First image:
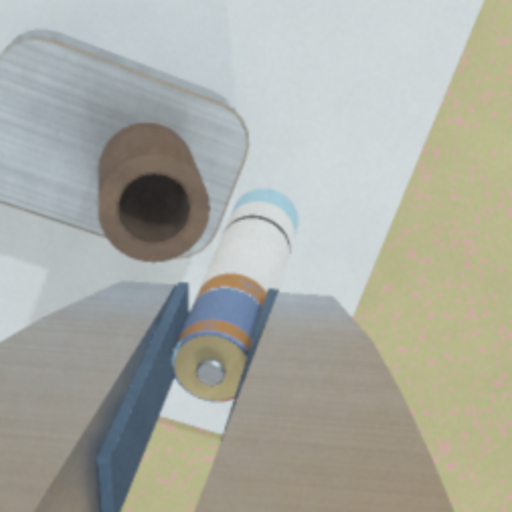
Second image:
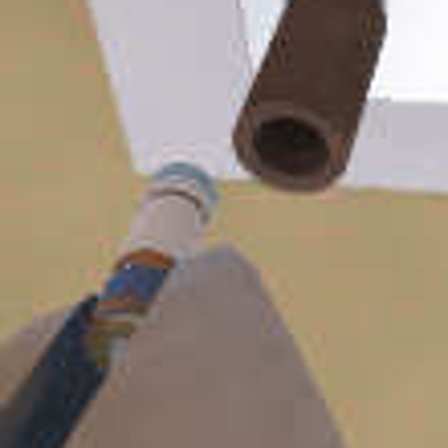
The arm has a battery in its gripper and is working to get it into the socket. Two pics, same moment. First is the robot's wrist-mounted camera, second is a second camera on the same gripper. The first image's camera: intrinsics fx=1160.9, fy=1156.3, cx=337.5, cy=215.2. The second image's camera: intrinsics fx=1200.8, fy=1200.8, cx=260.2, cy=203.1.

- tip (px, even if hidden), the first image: (266, 217)
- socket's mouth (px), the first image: (154, 209)
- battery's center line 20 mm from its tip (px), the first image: (244, 277)
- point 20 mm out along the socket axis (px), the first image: (160, 240)
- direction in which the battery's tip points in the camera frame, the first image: [0.10, -0.42, 0.90]
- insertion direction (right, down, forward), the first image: [-0.19, -0.23, 0.95]
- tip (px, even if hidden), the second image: (182, 193)
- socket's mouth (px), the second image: (289, 149)
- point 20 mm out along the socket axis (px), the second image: (255, 243)
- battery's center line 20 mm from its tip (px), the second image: (160, 254)
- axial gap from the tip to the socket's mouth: 5.1 mm
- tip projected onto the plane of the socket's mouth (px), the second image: (192, 171)
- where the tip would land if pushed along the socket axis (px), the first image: (261, 210)
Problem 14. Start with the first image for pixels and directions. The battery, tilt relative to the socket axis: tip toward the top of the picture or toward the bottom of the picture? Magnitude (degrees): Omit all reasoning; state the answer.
12° up
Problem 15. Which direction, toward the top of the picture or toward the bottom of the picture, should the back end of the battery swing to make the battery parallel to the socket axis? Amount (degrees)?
12° up
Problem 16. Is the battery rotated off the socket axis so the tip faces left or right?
right
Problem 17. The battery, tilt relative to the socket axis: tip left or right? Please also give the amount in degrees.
16° right
